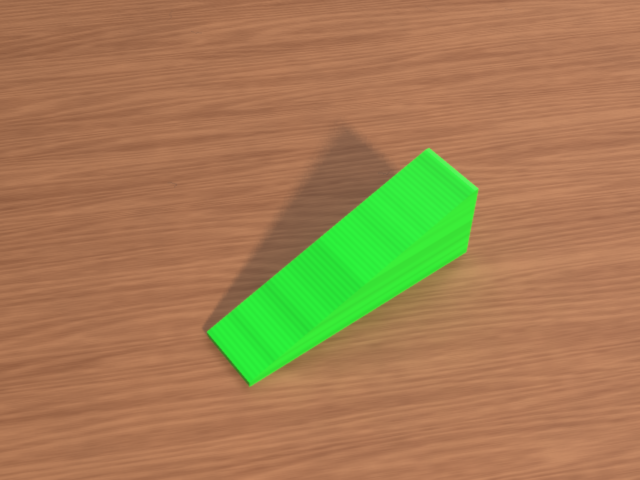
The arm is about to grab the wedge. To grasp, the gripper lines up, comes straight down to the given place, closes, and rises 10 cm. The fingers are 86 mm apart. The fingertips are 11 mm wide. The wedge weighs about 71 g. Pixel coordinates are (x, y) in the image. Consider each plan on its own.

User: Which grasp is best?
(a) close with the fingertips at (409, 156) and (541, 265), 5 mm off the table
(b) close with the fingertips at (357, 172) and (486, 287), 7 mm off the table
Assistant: (b)

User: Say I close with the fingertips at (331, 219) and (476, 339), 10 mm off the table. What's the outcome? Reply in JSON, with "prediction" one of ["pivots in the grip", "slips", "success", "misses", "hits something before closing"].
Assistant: {"prediction": "success"}

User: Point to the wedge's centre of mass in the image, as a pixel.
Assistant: (373, 253)

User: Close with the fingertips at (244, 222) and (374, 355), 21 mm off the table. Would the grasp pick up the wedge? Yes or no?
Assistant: No

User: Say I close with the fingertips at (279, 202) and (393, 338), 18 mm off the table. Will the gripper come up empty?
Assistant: No

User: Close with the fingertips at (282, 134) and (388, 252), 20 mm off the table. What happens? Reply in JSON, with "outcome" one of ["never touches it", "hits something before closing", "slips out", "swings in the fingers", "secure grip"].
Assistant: {"outcome": "hits something before closing"}

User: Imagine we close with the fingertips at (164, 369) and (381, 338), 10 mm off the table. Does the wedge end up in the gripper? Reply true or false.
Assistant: false

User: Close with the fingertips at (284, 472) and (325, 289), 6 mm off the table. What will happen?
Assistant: A finger hits the wedge on the way in.

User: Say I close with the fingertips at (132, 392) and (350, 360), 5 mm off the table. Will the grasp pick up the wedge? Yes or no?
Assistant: No

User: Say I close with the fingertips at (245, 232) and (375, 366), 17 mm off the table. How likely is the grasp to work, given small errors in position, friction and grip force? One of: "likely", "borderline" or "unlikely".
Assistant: borderline

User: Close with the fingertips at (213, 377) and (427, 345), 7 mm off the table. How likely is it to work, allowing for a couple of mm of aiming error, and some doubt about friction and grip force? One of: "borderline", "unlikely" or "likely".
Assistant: unlikely
